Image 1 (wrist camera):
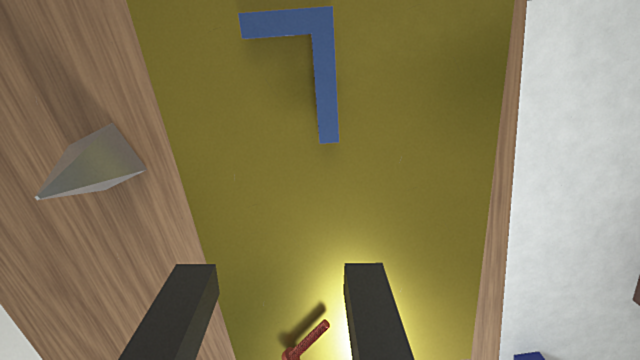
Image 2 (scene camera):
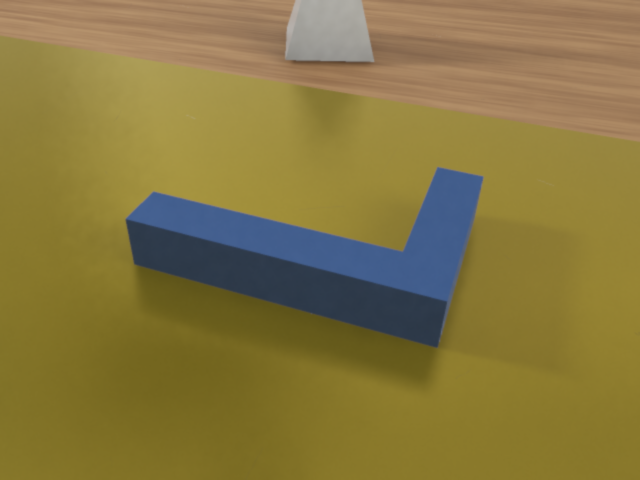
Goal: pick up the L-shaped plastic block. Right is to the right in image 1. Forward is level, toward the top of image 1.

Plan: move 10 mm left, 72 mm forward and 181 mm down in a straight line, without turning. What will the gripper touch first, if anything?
The L-shaped plastic block
